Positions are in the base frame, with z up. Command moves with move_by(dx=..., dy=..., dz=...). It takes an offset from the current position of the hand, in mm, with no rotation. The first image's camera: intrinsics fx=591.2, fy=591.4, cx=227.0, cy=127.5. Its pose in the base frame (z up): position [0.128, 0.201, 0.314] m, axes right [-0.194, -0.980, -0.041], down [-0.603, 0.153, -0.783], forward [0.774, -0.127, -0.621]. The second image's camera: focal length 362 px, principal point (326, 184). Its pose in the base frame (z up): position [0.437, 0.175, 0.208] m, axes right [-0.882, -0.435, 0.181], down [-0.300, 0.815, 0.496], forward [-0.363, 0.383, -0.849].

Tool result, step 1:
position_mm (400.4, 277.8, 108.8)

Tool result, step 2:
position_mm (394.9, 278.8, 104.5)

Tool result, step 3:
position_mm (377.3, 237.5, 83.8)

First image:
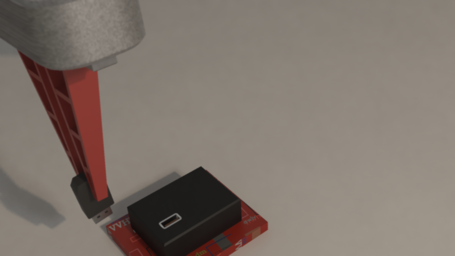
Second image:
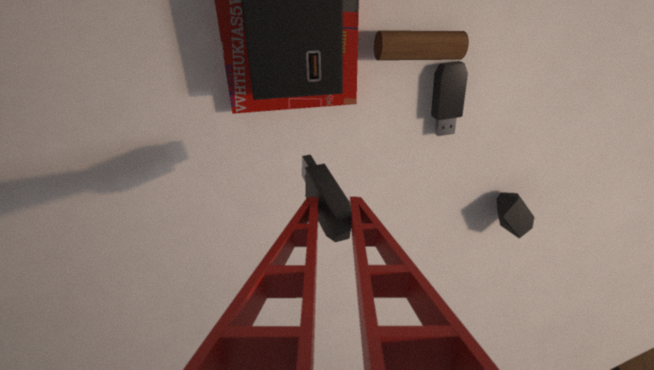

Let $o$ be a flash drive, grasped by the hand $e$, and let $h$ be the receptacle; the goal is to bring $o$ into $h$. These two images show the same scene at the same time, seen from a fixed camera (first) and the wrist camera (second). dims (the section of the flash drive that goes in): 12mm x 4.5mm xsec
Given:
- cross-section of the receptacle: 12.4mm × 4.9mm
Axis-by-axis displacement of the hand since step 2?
(-17.6, -41.3, -20.7)
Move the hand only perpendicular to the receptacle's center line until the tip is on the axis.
move_by(dx=10.4, dy=-39.8, dz=0.0)
